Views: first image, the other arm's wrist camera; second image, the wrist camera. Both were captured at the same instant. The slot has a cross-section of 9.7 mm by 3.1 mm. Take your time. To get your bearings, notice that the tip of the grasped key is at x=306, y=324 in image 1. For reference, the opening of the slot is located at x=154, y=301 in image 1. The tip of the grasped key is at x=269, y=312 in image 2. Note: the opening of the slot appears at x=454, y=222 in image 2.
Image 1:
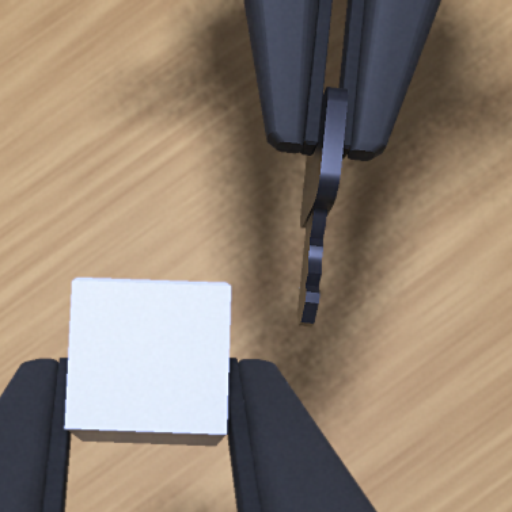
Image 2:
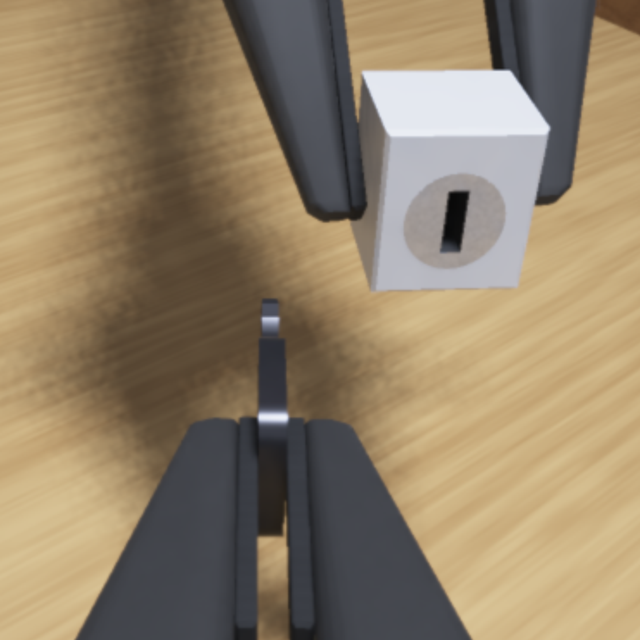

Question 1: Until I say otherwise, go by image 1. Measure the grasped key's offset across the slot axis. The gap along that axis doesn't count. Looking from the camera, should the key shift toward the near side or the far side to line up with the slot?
Near side
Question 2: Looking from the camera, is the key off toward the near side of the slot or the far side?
Far side
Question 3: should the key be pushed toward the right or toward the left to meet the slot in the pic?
toward the left
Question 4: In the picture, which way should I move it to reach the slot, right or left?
left
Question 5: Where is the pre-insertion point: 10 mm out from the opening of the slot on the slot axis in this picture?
x=156, y=241
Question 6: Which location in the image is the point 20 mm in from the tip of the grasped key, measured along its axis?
x=317, y=215
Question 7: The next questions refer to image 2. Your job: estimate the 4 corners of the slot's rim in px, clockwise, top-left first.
x=448, y=190, x=470, y=190, x=460, y=252, x=439, y=253
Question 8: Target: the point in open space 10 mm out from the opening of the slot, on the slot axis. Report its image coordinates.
x=470, y=256
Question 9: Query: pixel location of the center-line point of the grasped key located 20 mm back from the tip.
x=270, y=390
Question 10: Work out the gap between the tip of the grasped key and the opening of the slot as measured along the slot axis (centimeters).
0.0
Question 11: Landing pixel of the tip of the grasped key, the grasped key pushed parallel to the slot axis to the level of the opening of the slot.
x=269, y=311
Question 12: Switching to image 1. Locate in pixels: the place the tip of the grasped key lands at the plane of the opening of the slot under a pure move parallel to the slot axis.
x=306, y=326
